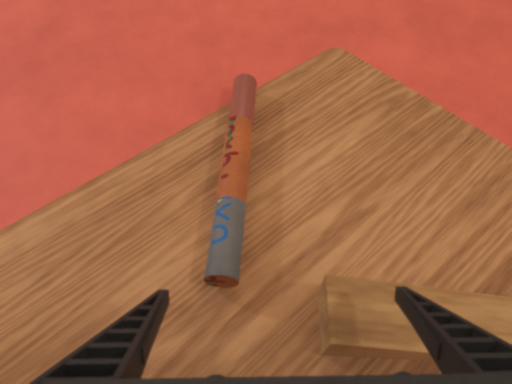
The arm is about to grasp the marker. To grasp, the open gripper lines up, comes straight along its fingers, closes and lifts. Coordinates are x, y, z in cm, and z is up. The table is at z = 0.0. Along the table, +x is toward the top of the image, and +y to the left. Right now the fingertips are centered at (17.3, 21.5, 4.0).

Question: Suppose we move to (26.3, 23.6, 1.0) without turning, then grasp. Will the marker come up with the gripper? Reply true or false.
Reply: true

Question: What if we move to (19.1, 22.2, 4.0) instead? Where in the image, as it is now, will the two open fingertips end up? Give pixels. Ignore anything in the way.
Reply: (158, 247) and (365, 245)

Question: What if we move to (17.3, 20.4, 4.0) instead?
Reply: (200, 296) and (426, 293)

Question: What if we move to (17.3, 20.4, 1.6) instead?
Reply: (209, 315) and (403, 313)

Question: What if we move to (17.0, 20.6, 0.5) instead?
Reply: (206, 329) and (390, 327)
